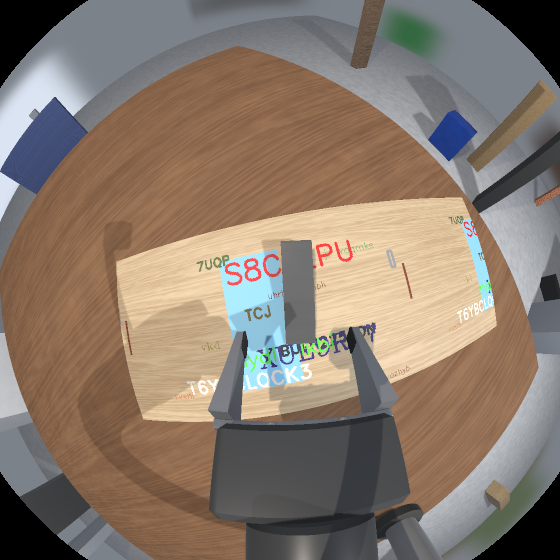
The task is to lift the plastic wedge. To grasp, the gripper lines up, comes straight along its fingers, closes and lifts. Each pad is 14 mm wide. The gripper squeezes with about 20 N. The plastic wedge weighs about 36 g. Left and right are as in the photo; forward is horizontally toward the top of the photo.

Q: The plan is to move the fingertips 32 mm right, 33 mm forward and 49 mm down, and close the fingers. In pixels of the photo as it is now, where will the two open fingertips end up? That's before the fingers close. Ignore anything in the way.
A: (288, 297) and (362, 294)

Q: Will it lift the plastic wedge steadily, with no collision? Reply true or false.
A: false

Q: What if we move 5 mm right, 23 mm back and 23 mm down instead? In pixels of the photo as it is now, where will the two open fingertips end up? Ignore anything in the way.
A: (258, 360) and (345, 356)

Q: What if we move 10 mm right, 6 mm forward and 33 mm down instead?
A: (264, 326) and (347, 322)

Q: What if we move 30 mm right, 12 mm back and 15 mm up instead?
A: (289, 357) and (392, 347)

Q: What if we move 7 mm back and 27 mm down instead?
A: (252, 341) and (338, 338)

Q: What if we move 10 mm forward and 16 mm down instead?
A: (250, 322) and (341, 318)

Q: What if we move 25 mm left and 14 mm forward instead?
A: (214, 316) and (314, 314)

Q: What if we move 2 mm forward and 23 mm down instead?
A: (251, 331) and (339, 328)

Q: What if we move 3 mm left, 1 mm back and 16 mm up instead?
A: (238, 339) and (350, 335)
